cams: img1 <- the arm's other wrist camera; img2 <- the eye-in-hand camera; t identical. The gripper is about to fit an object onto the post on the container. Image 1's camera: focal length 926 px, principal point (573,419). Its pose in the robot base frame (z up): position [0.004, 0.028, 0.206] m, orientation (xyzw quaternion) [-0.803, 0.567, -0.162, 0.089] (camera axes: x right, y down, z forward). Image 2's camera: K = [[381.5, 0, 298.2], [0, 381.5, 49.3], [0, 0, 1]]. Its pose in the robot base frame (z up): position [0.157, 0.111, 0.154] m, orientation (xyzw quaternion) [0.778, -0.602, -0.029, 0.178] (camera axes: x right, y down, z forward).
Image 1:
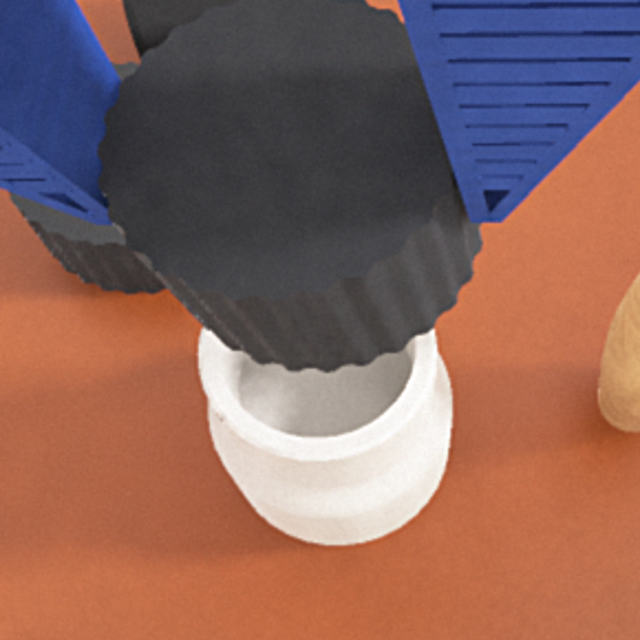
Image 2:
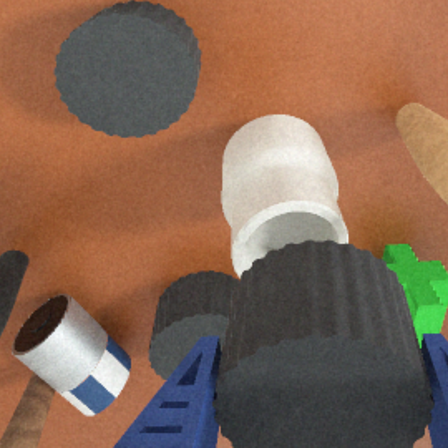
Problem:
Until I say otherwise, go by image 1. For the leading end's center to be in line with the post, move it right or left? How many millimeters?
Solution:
Left, 5 mm
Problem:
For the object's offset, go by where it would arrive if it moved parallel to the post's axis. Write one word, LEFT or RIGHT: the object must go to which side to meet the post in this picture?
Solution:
LEFT
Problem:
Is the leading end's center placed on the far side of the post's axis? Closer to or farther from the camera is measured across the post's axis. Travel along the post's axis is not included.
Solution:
Yes
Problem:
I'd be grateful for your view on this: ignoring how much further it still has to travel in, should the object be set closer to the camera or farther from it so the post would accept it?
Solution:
closer
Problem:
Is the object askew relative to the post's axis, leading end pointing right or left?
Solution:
Right
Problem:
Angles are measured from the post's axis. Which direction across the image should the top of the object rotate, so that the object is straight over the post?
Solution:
Right
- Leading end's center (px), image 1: (329,228)
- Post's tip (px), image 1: (319,347)
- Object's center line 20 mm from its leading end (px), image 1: (288,148)
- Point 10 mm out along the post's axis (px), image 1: (313,323)
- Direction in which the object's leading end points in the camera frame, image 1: [0.02, 0.33, 0.94]
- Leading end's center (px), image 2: (318,307)
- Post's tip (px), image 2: (291,251)
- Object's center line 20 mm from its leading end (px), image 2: (322,396)
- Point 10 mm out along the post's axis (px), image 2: (296,277)
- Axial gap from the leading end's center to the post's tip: 27 mm
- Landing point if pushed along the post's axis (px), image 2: (300,231)
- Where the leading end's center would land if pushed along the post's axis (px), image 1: (342,307)
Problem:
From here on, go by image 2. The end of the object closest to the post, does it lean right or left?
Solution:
It leans right.
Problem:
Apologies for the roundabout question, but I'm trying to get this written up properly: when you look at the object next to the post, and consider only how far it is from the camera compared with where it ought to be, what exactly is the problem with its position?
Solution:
It's too close to the camera
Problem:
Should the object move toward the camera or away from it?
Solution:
away
